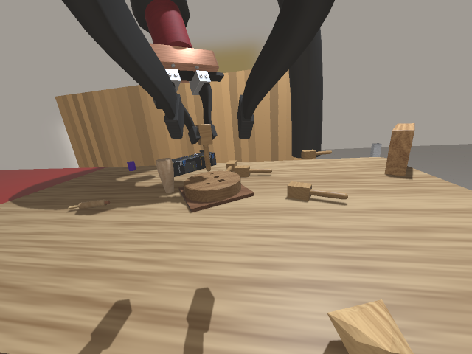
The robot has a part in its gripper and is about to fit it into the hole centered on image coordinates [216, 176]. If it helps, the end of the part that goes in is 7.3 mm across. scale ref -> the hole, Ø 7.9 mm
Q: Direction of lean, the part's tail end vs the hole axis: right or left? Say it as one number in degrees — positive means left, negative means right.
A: 0.1
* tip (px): x=208, y=171
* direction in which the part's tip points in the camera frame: [0.08, 0.95, 0.31]
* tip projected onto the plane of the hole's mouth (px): x=209, y=177
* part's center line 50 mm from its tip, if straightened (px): x=204, y=136
